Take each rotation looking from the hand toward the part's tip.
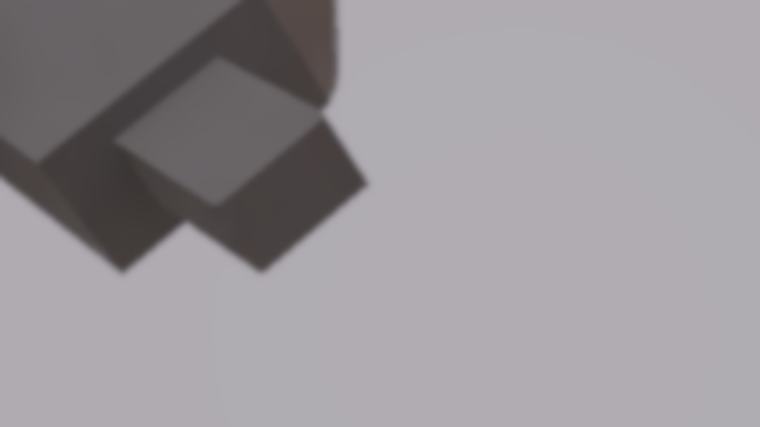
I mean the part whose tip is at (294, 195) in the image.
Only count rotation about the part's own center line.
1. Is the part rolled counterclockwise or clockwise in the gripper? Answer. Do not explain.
Clockwise

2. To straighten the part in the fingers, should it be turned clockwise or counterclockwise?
Counterclockwise
